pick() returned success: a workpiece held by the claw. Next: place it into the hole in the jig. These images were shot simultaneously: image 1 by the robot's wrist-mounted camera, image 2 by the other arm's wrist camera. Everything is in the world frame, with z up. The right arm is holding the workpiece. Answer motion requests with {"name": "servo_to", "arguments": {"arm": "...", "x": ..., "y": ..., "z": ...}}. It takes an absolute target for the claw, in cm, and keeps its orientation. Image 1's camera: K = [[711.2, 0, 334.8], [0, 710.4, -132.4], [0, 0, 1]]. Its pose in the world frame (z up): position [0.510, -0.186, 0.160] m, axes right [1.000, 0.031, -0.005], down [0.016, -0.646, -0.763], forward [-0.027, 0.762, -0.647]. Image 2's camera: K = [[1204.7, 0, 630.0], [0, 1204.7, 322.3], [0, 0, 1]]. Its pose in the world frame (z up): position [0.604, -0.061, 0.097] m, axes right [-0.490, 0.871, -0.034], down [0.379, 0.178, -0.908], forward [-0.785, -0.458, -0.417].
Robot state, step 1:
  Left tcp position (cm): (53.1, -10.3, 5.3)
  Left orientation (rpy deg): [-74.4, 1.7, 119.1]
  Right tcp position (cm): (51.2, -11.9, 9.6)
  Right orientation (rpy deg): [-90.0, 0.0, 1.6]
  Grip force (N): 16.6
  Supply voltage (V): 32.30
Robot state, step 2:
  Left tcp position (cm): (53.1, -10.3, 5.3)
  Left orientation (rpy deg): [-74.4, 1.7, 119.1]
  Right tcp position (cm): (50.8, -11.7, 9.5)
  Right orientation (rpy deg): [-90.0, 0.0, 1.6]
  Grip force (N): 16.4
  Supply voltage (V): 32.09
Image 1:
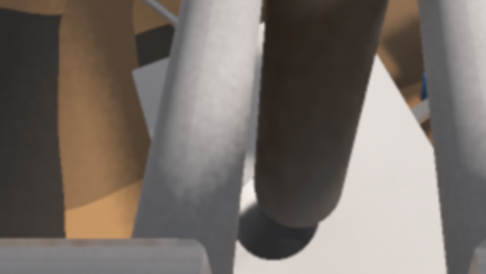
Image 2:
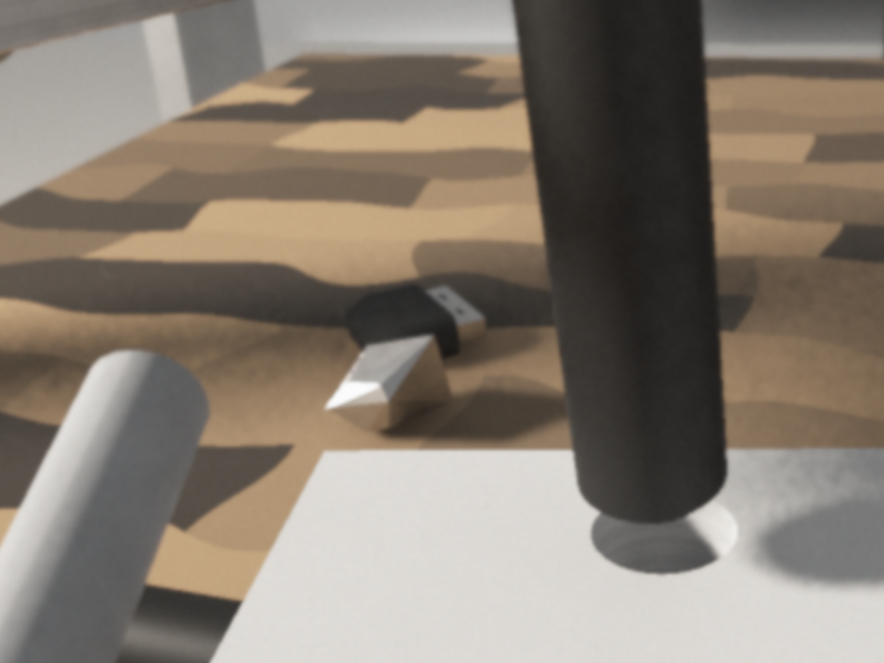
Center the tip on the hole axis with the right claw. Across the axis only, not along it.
{"name": "servo_to", "arguments": {"arm": "right", "x": 50.3, "y": -11.8, "z": 9.5}}
